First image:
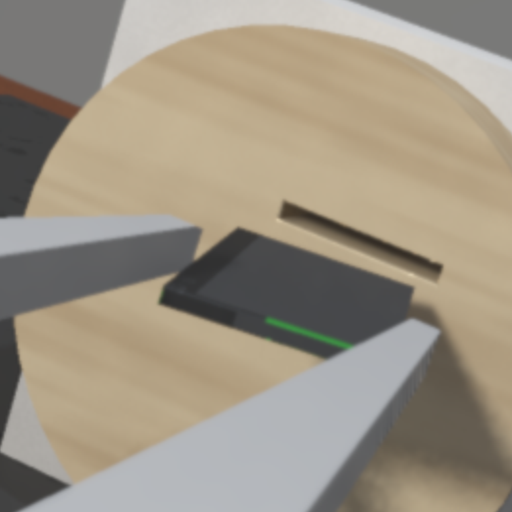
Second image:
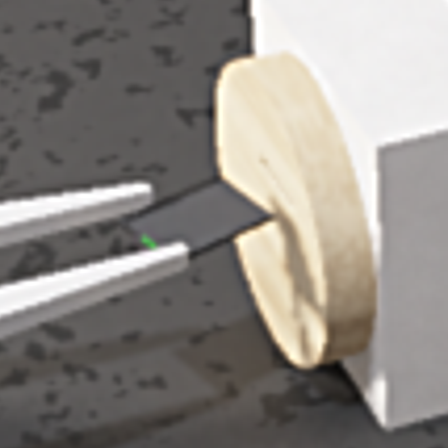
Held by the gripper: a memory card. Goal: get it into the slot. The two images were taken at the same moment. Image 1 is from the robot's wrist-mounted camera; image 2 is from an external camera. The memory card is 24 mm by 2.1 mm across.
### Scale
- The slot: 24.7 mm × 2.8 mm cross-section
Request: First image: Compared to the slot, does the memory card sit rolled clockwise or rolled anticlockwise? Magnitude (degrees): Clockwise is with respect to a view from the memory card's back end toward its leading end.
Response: 1 degree clockwise
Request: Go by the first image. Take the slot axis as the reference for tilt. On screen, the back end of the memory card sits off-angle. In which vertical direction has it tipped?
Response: Down
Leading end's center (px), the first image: x=325, y=264
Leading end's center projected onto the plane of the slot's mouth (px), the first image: x=350, y=256
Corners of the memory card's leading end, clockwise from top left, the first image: x=238, y=226, x=415, y=286, x=410, y=301, x=233, y=241
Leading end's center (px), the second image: x=247, y=197
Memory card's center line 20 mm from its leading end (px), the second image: x=183, y=225
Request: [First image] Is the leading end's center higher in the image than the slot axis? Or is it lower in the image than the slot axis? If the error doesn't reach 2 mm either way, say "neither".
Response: neither
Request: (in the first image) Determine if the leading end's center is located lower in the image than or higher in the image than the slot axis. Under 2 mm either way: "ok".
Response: ok
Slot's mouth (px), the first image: x=359, y=242
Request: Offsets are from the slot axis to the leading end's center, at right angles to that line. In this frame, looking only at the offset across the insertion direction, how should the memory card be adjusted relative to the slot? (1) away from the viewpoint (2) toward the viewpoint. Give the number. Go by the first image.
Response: 2
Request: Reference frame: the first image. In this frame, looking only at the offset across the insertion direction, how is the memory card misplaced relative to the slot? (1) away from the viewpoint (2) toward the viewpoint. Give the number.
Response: 1
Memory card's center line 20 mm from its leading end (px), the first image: x=297, y=303
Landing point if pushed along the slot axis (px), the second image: x=277, y=189
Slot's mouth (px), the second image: x=277, y=183
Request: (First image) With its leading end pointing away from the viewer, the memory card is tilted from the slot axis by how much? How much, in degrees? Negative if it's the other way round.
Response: 13
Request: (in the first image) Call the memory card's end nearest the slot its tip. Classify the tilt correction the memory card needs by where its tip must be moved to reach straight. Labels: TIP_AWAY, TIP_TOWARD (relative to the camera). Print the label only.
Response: TIP_TOWARD
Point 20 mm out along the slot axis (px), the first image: x=294, y=259
